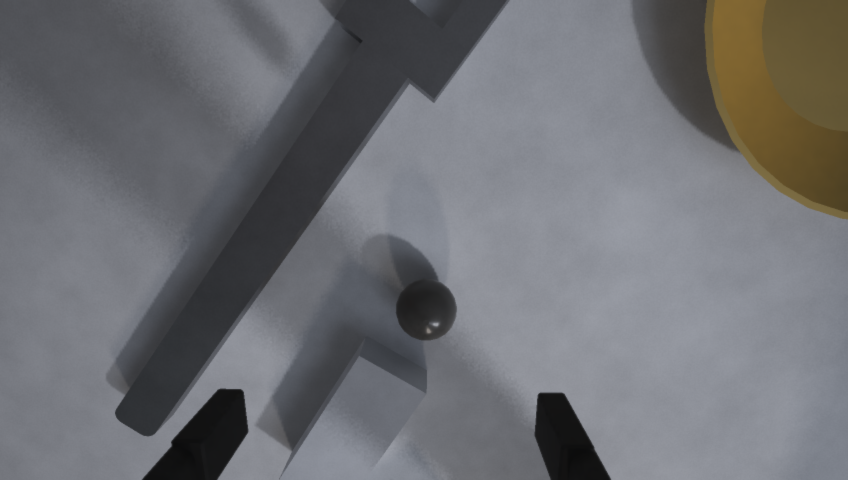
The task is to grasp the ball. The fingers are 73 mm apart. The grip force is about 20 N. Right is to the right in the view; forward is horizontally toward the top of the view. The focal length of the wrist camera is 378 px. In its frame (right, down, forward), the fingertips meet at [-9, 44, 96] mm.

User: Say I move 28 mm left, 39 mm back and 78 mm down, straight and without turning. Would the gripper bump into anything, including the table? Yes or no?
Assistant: No
